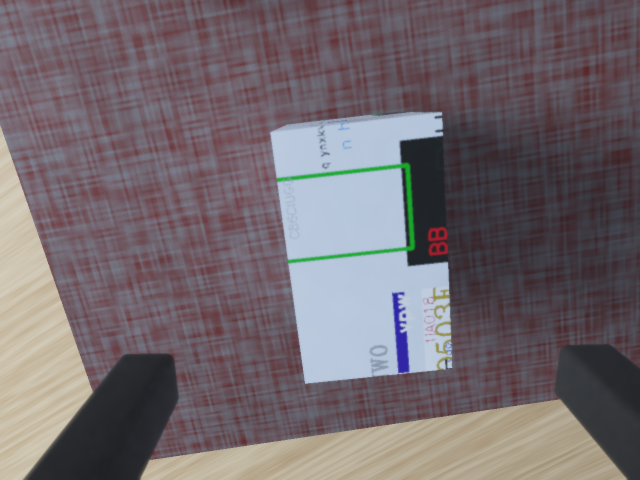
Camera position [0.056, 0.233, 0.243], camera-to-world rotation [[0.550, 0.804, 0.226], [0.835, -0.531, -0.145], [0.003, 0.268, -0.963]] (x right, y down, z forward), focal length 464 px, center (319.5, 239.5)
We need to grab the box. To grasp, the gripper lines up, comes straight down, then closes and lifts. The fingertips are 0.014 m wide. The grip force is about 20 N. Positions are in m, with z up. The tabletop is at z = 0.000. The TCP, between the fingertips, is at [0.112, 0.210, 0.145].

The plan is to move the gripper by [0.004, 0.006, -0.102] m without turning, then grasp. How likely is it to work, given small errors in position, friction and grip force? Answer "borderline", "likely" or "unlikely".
likely

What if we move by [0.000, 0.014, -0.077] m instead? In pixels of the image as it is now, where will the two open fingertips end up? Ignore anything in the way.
[262, 251] and [489, 246]

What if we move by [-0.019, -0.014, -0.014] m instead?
[106, 318] and [446, 311]

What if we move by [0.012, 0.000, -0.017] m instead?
[223, 375] and [544, 369]

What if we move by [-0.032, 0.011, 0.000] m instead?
[127, 242] and [536, 233]

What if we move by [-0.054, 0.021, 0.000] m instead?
[93, 129] and [529, 119]

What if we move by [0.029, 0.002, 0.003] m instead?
[253, 464] and [618, 457]
